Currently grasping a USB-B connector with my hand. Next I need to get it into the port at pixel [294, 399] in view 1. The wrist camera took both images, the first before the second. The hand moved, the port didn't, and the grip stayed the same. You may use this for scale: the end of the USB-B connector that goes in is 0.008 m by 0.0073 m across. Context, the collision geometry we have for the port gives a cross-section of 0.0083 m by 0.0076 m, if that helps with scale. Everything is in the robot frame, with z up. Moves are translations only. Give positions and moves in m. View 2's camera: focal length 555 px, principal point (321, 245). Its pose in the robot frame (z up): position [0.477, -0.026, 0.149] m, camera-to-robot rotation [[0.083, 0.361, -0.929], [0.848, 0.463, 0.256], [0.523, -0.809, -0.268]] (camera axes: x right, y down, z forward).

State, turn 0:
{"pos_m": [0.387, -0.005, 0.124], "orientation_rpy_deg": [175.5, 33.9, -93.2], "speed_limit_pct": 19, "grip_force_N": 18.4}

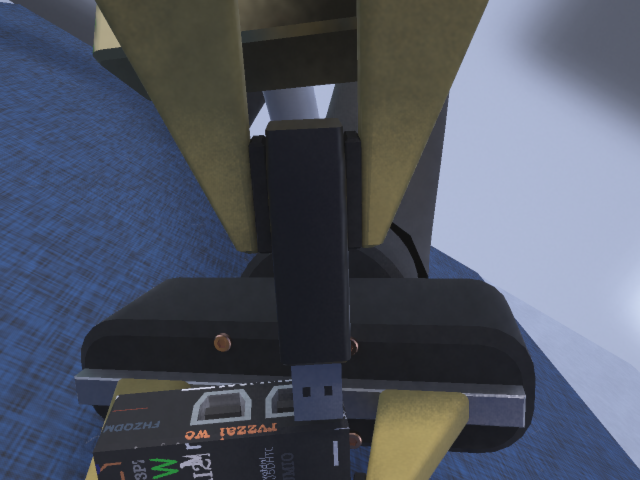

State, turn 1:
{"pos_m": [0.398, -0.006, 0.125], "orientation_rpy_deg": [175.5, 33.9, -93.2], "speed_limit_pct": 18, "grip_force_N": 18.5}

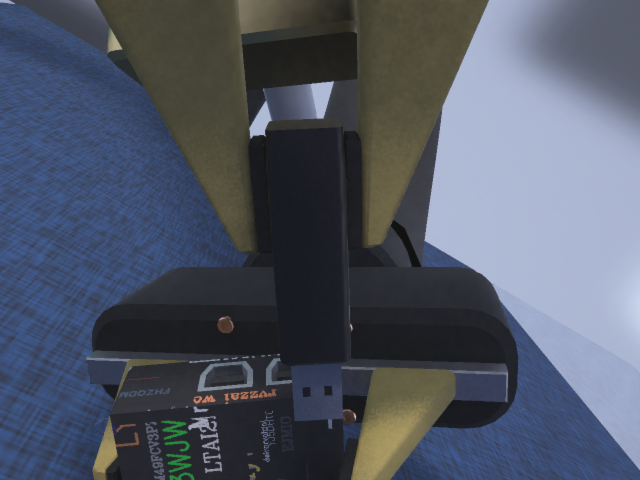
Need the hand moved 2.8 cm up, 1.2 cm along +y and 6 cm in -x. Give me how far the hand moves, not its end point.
[-0.060, 0.012, 0.028]
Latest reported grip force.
18.5 N
